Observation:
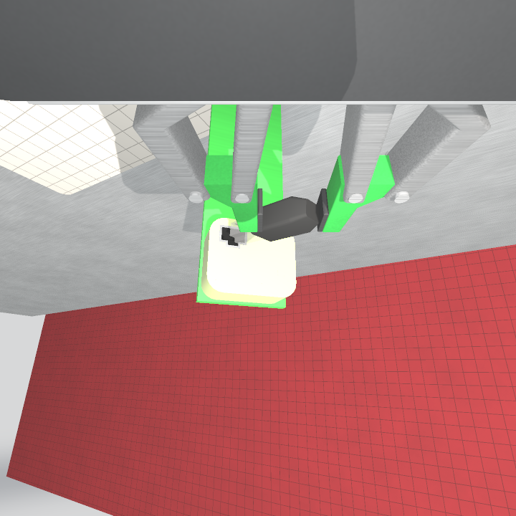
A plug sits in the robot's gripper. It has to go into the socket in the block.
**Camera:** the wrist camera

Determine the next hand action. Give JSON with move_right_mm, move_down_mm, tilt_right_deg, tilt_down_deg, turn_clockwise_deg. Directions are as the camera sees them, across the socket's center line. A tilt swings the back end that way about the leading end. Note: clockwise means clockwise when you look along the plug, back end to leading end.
{"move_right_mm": -1.9, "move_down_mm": 0.1, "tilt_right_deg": -28, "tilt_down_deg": -5, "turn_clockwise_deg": 0}
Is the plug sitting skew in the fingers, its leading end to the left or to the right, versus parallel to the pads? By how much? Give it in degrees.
left, 46.7 degrees
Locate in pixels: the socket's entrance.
(233,235)
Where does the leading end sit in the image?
(238,232)
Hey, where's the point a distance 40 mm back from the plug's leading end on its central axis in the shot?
(307,212)
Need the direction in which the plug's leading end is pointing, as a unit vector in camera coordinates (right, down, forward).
[-0.73, 0.15, 0.67]
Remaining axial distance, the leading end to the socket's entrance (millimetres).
3.0 mm
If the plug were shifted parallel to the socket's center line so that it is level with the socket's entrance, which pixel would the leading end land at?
(237,235)
